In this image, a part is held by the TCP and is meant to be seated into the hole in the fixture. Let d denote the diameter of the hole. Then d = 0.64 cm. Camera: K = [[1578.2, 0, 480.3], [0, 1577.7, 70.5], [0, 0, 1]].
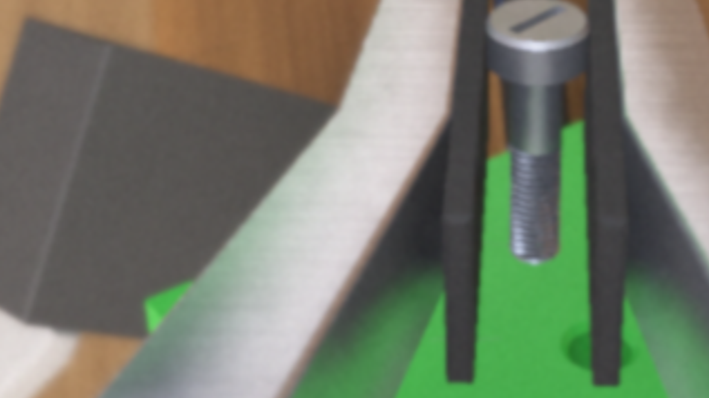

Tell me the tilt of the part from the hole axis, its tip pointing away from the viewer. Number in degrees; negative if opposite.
-1
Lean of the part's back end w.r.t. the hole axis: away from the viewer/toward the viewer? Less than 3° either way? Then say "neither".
neither
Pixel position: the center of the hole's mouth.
[600, 345]
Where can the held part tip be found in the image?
[534, 249]
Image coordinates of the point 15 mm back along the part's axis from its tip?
[536, 118]
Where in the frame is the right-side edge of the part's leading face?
[559, 250]
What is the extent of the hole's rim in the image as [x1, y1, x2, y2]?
[568, 324, 632, 366]
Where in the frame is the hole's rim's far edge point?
[600, 324]
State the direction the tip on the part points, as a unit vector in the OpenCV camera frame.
[0.01, 0.87, 0.50]
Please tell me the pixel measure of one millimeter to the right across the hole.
10.0
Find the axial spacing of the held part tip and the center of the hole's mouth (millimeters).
11.2
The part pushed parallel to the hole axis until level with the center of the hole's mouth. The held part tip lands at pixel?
[532, 338]
